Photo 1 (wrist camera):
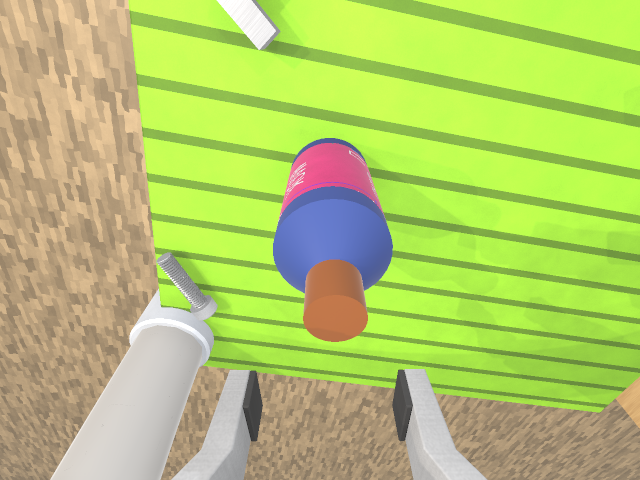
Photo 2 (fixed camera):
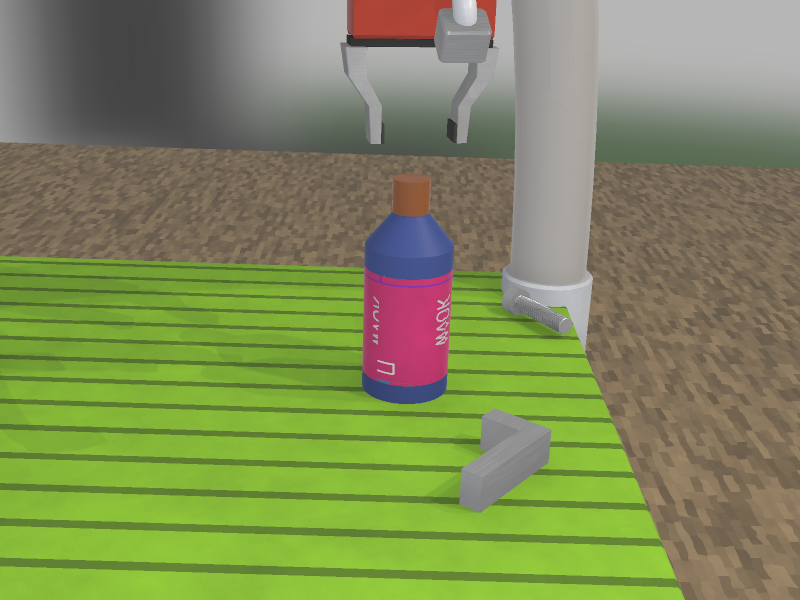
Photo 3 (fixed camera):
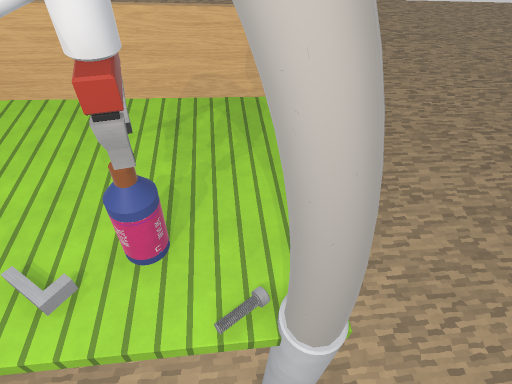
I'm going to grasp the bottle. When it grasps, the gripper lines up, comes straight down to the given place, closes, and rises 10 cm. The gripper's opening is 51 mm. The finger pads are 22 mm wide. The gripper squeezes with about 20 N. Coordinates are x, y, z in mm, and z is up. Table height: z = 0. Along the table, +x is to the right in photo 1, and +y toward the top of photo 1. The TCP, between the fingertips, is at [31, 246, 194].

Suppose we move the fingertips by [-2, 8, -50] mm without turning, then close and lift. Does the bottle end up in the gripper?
Yes.

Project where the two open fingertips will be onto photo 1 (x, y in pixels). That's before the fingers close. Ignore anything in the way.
[269, 285] and [372, 284]

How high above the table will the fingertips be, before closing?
144 mm
